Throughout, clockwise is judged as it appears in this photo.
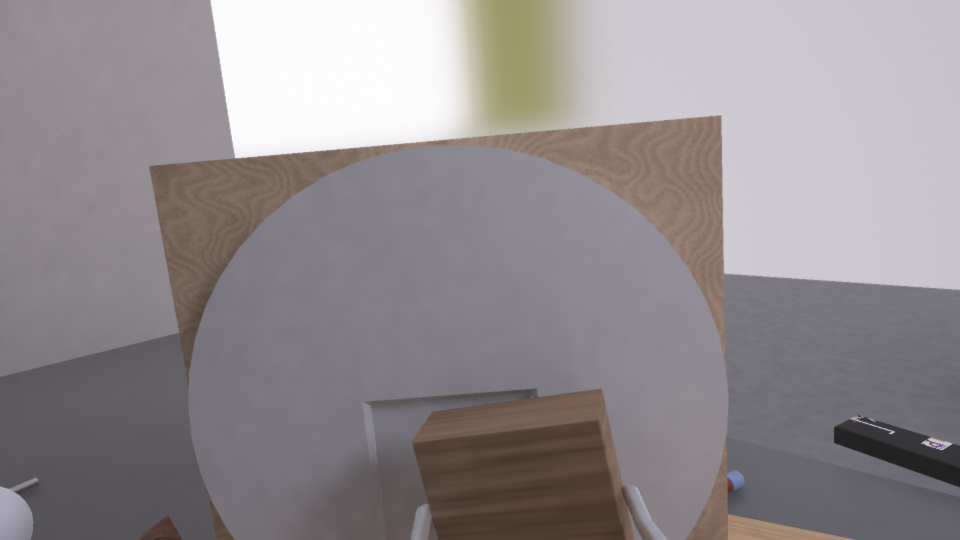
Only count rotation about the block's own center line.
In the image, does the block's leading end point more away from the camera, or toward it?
Away

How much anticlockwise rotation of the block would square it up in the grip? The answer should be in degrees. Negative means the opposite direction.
-7.0
